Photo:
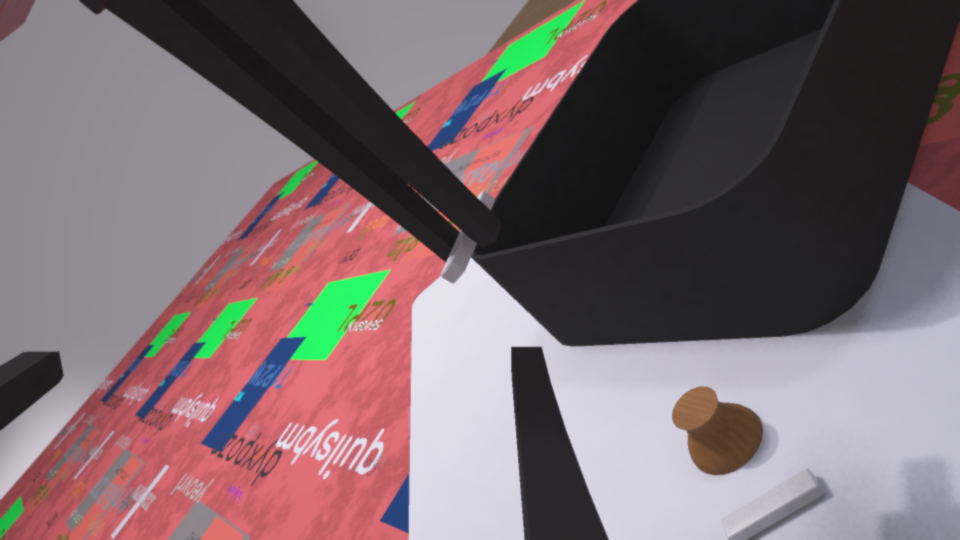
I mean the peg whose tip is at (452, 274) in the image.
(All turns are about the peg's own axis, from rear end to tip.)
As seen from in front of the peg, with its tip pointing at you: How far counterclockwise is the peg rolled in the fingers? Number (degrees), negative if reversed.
18.3

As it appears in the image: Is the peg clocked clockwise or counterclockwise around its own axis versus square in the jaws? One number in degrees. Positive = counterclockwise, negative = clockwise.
18.3

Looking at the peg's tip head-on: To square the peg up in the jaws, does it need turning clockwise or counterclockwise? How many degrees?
Clockwise, 18.3°
